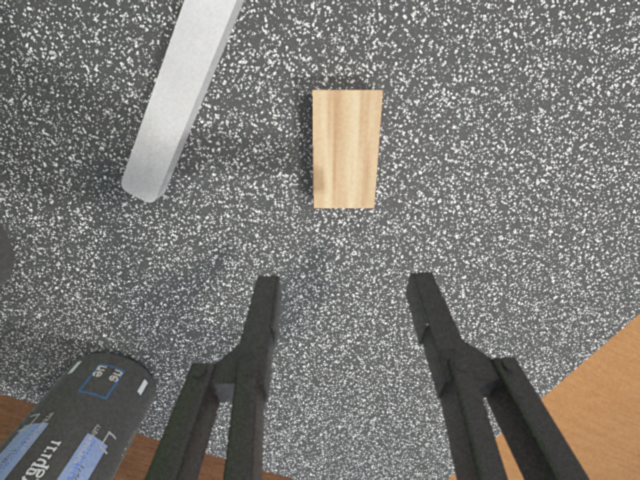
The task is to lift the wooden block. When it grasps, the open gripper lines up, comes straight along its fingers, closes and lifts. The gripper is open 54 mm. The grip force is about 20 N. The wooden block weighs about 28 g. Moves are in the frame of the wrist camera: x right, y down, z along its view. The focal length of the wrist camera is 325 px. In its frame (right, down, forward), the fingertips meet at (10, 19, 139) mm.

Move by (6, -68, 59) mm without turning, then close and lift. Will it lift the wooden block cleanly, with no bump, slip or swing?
Yes

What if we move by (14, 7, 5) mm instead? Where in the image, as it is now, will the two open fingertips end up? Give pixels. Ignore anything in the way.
(314, 300) and (436, 297)

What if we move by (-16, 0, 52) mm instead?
(265, 273) and (356, 271)
